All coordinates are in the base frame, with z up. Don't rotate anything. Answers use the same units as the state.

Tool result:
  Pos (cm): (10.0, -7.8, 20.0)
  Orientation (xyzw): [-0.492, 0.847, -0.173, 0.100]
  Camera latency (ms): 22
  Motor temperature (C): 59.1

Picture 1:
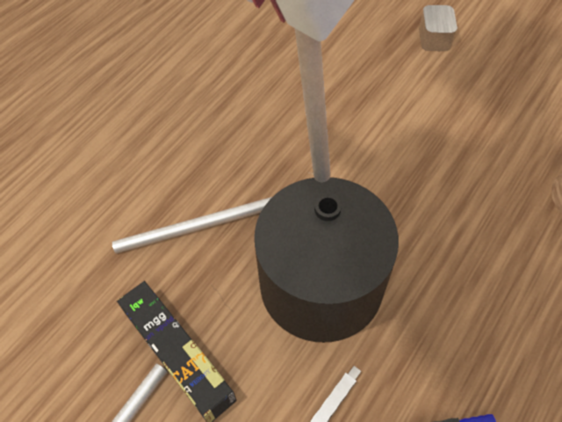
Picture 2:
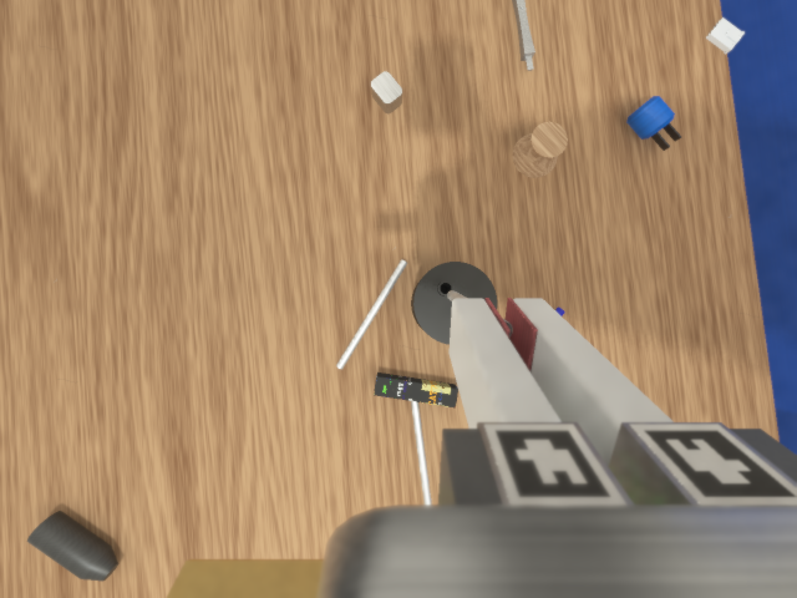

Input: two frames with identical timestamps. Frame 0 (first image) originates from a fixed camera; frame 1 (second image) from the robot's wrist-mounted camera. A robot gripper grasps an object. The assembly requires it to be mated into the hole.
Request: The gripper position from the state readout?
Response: (10.0, -7.8, 20.0)
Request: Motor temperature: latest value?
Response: 59.1 C
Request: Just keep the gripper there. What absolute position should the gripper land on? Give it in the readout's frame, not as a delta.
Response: (10.0, -7.8, 20.0)
